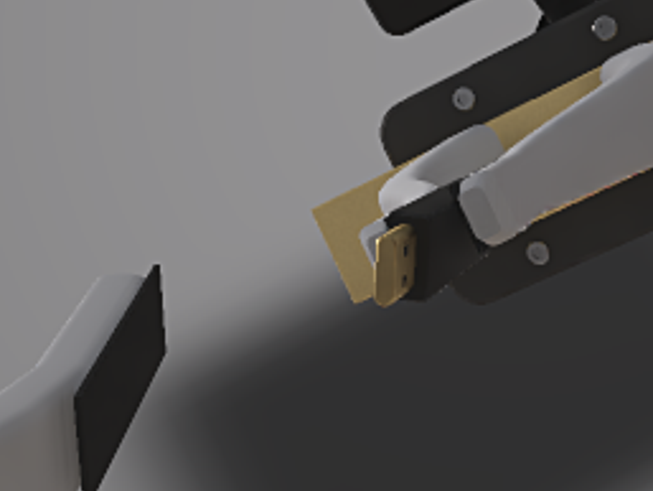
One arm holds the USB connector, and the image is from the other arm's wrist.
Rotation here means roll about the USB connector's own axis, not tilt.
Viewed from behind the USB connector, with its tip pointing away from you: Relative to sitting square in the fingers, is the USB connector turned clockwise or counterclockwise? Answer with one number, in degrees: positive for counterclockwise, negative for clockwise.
30
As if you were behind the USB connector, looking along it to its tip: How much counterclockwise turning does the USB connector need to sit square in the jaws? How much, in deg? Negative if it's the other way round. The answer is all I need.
-30
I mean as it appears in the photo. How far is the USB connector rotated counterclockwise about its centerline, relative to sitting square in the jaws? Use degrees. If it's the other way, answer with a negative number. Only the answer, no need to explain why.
-30
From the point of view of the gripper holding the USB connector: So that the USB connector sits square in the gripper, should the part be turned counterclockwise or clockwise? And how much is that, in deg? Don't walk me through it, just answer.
30° clockwise
